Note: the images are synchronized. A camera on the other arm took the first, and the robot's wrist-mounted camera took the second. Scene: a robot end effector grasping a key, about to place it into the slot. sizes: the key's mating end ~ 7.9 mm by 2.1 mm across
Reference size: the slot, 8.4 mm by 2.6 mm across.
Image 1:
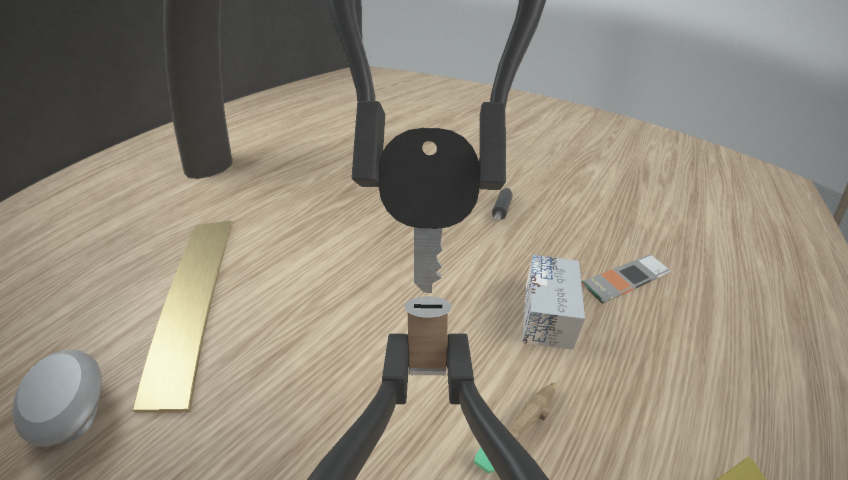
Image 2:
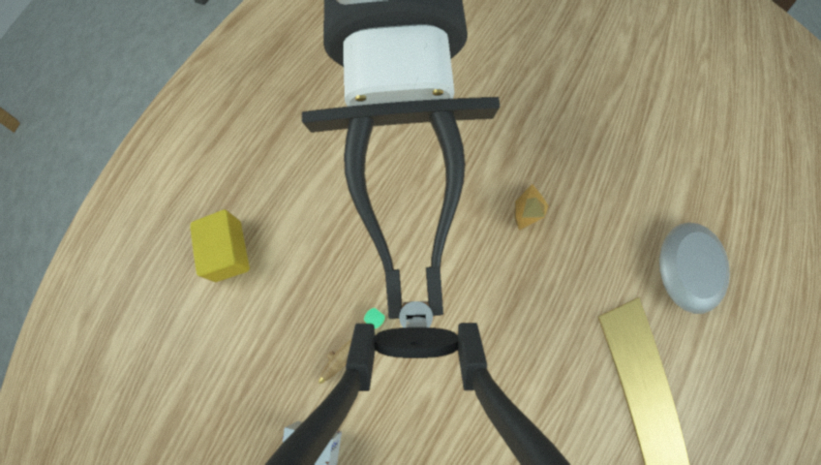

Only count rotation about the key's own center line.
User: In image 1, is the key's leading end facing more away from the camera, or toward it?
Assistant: away
